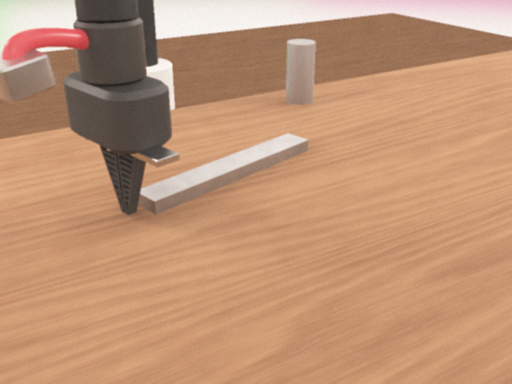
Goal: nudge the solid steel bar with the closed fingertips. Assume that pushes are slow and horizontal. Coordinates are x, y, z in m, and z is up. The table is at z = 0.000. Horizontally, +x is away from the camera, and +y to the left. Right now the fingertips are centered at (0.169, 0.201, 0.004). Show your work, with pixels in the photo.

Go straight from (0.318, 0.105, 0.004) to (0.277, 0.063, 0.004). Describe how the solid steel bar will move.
Center of mass: (230, 168)
Path: (240, 149) to (278, 163)
Looking along the push, its line passes 0.049 m left of the center of mass.
Pushing on the left turns it clockwise.
Answer: It slides, and turns clockwise by about 25° (seen from above).
